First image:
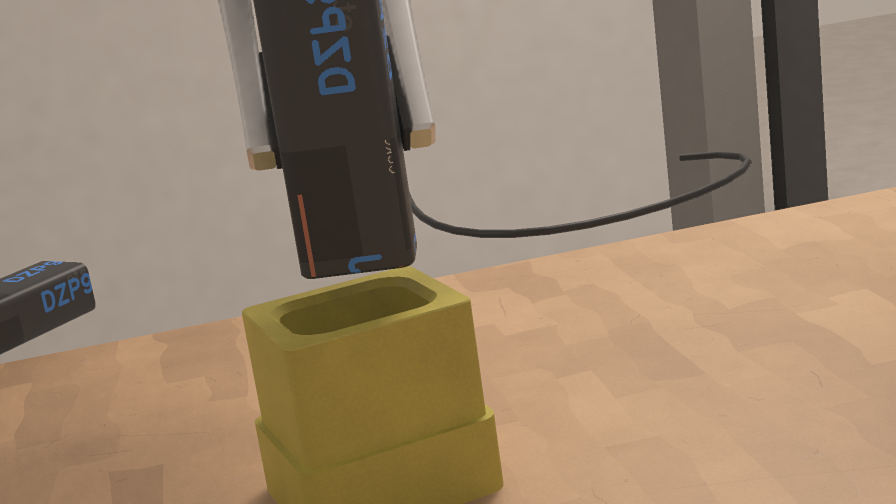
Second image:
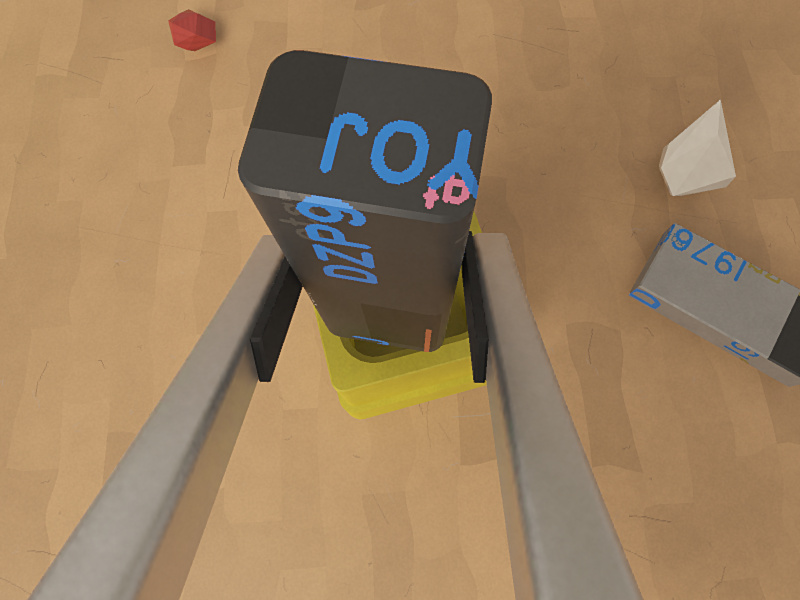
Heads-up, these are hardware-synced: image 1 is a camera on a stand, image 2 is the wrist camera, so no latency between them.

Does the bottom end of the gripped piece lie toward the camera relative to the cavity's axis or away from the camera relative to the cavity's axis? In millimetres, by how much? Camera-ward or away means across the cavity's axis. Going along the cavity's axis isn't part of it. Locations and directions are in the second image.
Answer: Toward, 4.9 mm
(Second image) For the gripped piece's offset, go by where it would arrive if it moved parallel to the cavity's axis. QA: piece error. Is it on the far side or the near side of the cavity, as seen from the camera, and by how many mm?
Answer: Near side, 4.9 mm
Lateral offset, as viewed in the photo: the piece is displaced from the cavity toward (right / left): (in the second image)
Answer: Left
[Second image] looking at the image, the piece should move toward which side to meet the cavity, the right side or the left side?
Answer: the right side
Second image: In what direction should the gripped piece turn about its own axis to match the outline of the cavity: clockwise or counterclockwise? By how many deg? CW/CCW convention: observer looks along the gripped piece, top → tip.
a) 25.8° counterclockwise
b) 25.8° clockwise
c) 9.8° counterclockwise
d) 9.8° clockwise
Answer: a
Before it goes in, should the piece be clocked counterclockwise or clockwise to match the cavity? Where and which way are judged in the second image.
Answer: counterclockwise
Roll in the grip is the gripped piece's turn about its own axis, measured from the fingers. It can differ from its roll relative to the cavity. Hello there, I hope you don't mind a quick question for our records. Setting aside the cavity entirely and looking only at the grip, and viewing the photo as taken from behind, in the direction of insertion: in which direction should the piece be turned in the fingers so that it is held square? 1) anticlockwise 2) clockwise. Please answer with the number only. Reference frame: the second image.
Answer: 1
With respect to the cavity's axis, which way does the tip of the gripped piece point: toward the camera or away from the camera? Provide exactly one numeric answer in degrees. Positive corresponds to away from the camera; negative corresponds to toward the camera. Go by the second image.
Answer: 0.0
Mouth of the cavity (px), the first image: (353, 304)
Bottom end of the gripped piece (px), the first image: (360, 261)
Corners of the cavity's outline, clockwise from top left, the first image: (270, 308), (396, 275), (438, 299), (304, 336)
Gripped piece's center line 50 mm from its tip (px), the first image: (329, 66)
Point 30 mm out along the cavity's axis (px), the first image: (334, 188)
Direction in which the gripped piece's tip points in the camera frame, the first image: [0.13, 0.95, 0.28]
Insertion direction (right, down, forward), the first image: [0.13, 0.95, 0.28]
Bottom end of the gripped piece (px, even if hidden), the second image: (390, 303)
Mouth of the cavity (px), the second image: (406, 294)
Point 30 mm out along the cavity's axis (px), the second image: (404, 249)
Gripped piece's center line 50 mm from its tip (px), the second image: (377, 209)
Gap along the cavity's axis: 9.0 mm
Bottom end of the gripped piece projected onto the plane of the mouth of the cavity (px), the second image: (391, 313)
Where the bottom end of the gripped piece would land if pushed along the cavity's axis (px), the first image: (366, 295)
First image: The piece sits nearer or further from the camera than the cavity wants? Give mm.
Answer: Further, 5.4 mm.
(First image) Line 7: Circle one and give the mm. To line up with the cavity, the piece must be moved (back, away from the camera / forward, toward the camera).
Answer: Forward, toward the camera, 5.4 mm
